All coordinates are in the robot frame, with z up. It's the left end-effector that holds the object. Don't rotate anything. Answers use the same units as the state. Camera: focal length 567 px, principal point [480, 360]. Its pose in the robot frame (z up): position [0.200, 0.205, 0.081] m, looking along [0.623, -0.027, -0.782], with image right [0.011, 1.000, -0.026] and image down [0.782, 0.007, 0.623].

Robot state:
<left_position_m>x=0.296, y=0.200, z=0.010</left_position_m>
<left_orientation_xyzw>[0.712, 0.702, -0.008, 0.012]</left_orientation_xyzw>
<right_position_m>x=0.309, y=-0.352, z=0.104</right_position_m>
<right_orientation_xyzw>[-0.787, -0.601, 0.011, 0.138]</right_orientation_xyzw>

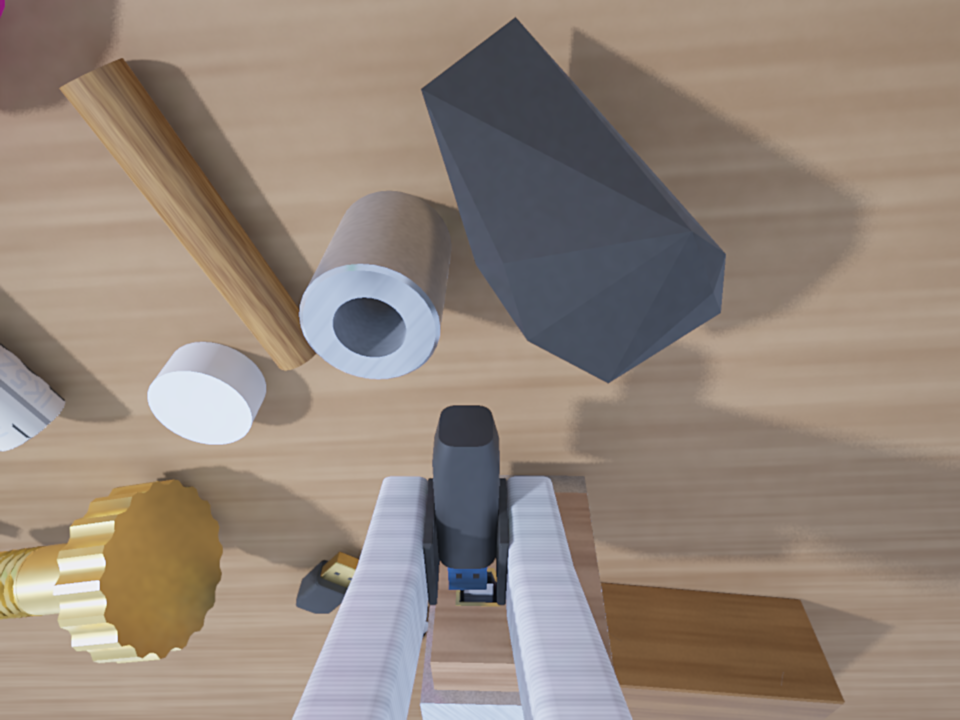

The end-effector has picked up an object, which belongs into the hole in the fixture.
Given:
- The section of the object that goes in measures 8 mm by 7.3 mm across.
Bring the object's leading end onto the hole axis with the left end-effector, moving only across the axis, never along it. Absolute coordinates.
x=0.296, y=0.202, z=0.009
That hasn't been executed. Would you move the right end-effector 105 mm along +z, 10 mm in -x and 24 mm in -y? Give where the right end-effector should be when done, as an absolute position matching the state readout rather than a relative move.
x=0.299, y=-0.376, z=0.209
